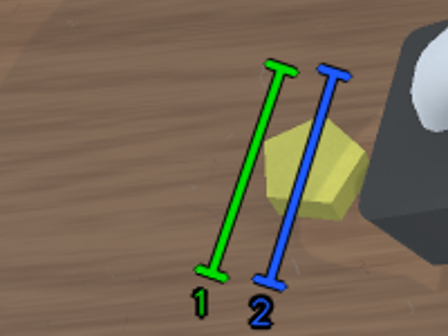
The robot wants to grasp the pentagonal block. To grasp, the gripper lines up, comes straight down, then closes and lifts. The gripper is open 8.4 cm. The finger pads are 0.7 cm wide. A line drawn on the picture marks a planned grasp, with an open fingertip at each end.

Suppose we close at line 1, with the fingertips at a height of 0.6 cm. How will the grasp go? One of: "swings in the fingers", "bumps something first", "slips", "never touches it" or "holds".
never touches it
